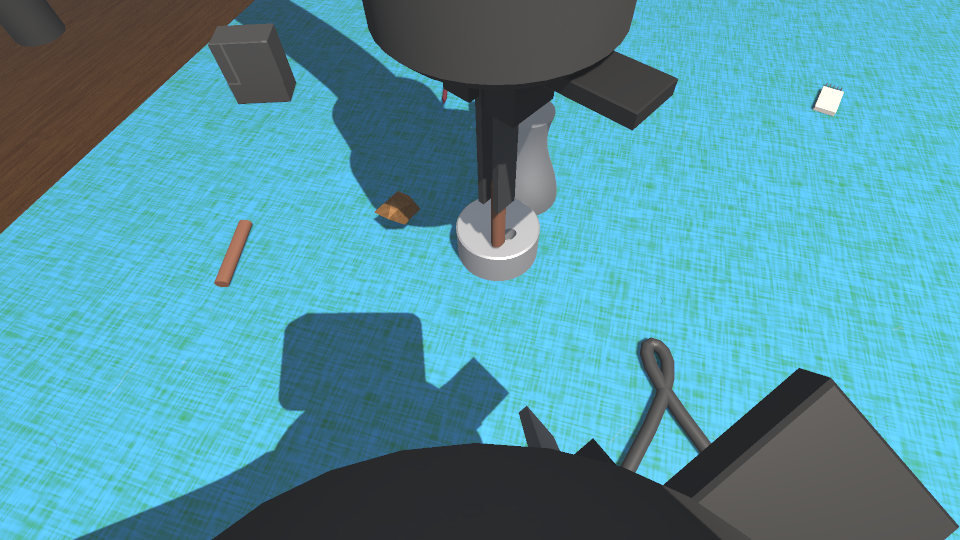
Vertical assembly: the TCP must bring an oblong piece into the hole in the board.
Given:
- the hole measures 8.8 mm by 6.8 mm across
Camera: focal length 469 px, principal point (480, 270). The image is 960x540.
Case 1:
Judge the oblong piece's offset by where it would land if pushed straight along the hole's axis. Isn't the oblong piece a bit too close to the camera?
Yes
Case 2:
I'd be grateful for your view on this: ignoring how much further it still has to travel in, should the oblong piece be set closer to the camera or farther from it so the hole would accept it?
farther
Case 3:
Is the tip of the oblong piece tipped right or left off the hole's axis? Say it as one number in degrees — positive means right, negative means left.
0
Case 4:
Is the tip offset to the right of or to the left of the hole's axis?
left
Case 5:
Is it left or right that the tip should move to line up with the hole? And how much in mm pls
6 mm right
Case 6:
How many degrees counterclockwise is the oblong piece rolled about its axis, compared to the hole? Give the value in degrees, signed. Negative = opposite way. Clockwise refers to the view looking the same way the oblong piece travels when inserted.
+1
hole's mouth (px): (508, 234)
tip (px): (498, 242)
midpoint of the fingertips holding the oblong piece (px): (496, 201)
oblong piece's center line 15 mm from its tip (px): (498, 223)
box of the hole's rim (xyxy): [501, 228, 516, 240]
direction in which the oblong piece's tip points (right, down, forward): [0.02, 0.57, 0.82]
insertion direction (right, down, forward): [0.02, 0.57, 0.82]
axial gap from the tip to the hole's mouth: 2 mm
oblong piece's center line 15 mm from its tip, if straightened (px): (498, 223)
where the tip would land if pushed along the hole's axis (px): (497, 244)
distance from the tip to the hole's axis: 9 mm
